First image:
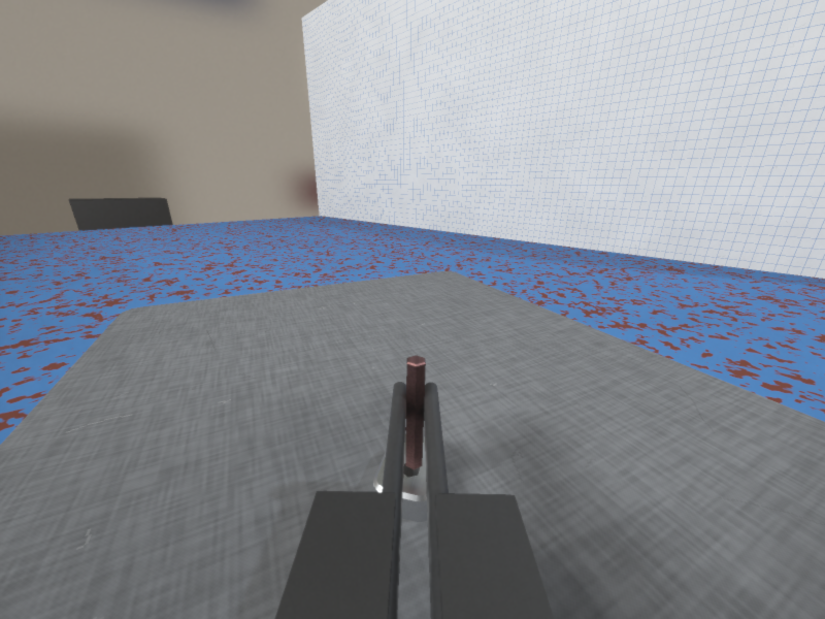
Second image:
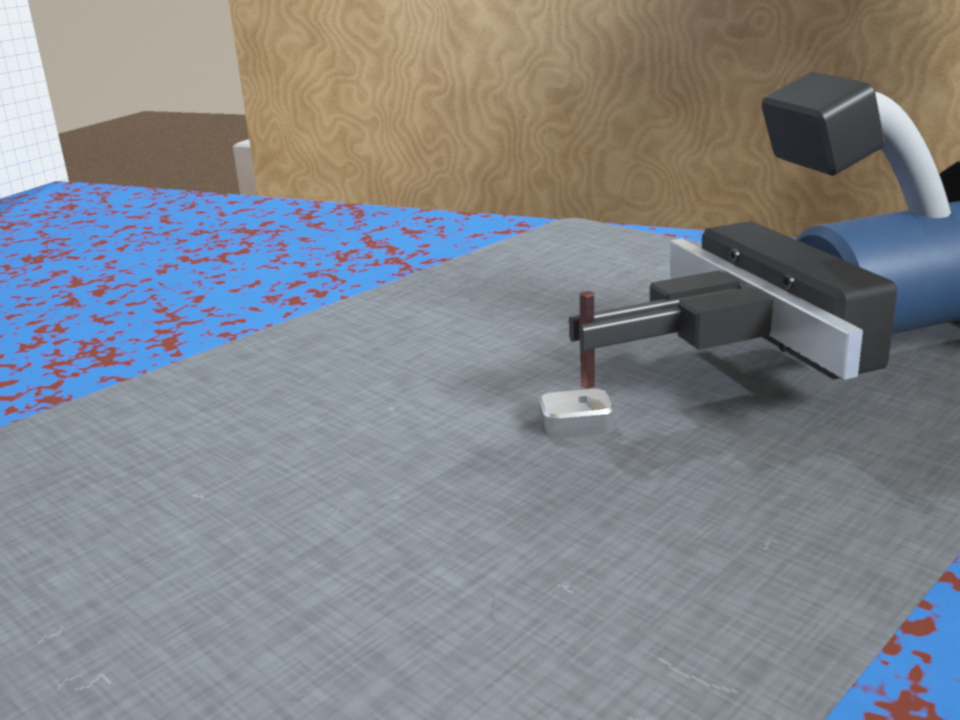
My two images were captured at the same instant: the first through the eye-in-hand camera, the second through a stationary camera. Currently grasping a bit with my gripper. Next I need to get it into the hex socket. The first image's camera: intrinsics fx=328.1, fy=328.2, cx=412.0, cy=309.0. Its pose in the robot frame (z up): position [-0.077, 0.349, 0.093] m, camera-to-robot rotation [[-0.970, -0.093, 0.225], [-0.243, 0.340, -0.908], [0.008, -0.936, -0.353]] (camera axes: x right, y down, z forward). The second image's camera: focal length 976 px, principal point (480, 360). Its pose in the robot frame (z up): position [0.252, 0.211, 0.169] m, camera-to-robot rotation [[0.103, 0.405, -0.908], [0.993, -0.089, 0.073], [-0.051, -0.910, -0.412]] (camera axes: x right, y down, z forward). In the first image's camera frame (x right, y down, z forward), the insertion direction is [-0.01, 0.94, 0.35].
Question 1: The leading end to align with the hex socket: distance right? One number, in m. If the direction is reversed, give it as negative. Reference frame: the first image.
-0.001
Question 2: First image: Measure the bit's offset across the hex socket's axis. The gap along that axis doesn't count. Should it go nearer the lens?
No
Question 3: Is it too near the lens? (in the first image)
Yes
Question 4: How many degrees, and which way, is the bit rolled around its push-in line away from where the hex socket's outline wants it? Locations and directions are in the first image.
14° counterclockwise.
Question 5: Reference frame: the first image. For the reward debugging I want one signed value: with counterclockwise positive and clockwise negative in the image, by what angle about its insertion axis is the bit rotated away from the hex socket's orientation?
14°
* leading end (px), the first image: (413, 463)
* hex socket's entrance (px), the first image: (410, 469)
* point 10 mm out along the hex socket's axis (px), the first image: (410, 444)
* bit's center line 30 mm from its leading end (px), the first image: (415, 377)
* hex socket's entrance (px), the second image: (584, 399)
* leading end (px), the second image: (587, 386)
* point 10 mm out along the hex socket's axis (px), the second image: (584, 374)
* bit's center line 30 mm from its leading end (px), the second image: (587, 308)
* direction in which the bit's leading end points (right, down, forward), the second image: [0.05, 0.91, 0.41]
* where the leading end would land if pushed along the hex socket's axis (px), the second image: (587, 397)
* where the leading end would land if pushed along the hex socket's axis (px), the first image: (413, 474)
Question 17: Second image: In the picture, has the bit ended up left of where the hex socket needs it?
No
